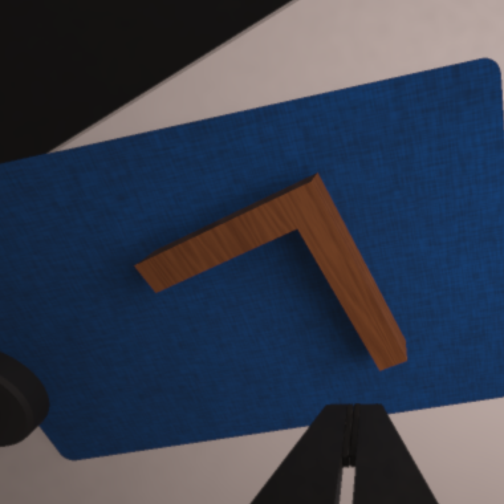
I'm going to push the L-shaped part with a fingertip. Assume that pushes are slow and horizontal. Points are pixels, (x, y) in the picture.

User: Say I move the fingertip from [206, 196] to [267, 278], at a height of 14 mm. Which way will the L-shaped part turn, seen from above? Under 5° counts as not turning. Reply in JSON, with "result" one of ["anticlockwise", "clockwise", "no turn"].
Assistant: {"result": "anticlockwise"}
